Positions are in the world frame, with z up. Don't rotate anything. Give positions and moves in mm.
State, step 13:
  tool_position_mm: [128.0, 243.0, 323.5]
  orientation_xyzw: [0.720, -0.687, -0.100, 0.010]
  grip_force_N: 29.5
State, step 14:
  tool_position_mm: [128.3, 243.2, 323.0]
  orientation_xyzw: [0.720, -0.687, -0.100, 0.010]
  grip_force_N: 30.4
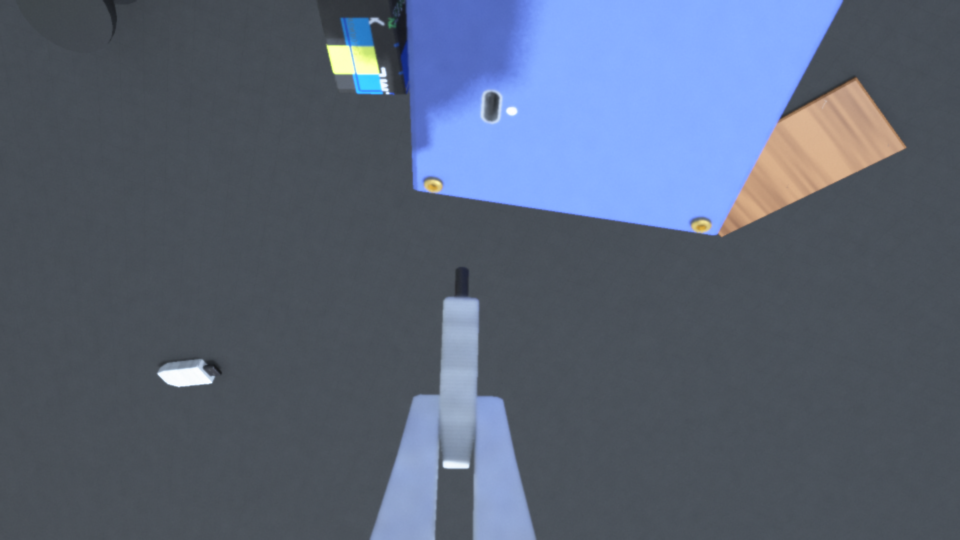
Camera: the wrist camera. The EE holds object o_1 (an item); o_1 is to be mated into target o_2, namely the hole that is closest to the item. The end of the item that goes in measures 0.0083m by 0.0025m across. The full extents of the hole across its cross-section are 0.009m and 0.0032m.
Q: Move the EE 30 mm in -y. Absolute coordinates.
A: [128.3, 213.2, 323.0]
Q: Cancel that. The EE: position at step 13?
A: [128.0, 243.0, 323.5]
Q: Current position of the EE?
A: [128.3, 243.2, 323.0]
